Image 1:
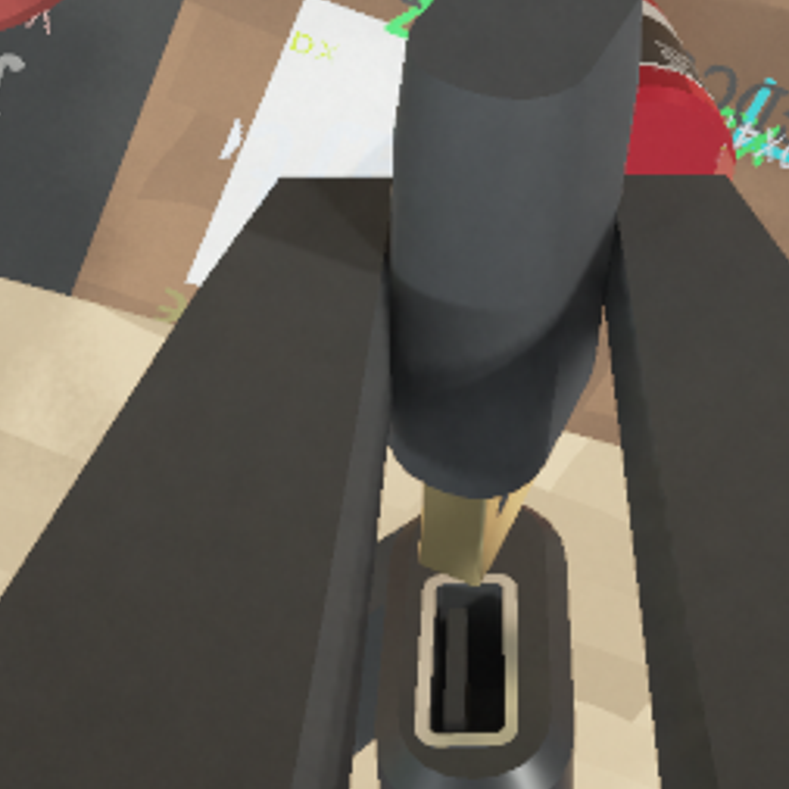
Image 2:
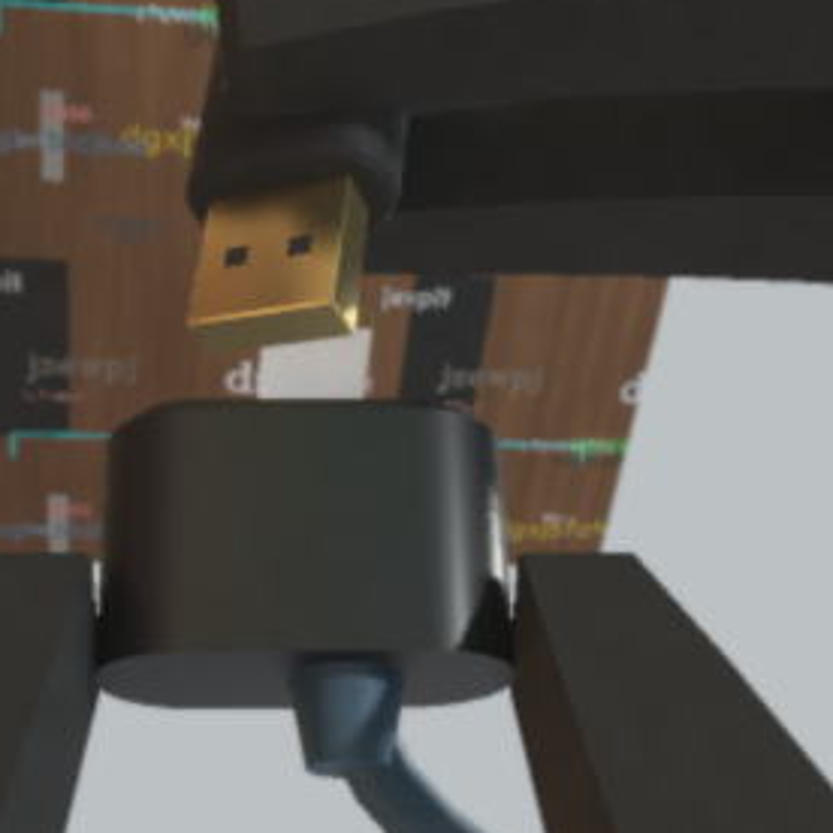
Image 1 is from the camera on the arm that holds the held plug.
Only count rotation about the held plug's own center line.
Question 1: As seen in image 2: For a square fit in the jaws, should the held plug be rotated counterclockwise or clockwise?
Clockwise
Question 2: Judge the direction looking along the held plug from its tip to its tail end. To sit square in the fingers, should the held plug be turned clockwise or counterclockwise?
Clockwise
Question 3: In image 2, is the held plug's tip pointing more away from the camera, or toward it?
Toward
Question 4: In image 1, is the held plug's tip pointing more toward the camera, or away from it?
Away
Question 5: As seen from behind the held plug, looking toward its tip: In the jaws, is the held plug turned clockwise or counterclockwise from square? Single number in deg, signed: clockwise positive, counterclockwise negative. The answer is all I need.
23.6
